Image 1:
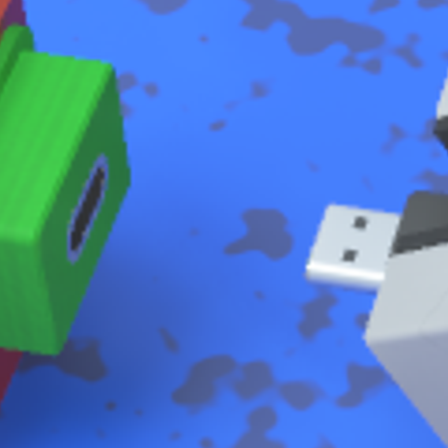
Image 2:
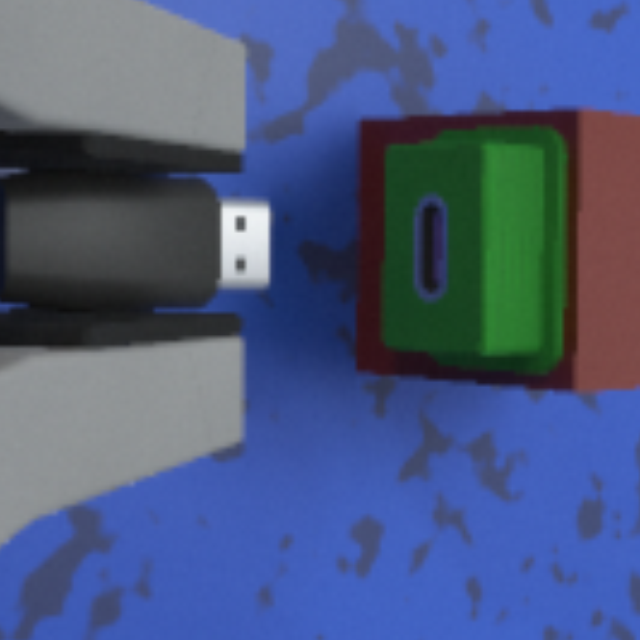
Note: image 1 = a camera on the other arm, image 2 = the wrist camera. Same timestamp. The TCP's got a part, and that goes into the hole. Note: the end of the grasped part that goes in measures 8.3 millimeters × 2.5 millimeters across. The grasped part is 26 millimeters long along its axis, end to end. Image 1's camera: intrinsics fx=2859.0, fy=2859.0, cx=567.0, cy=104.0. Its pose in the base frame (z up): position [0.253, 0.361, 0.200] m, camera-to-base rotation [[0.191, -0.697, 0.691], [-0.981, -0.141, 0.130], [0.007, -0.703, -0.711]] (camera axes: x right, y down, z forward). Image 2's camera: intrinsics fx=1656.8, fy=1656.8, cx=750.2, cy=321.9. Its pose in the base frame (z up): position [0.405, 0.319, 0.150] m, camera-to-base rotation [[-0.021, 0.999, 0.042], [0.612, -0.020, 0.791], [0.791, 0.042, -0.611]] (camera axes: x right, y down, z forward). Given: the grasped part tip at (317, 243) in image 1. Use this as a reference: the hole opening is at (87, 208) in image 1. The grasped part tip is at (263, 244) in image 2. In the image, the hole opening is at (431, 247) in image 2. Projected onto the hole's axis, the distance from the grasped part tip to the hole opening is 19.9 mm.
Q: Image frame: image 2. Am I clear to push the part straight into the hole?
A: Yes. It's lined up and straight, so push it straight in.
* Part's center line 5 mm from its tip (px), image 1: (375, 252)
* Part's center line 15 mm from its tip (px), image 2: (112, 241)
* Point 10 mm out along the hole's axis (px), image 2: (351, 246)
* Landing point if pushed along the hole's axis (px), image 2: (431, 248)
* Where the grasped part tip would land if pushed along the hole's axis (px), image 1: (87, 208)
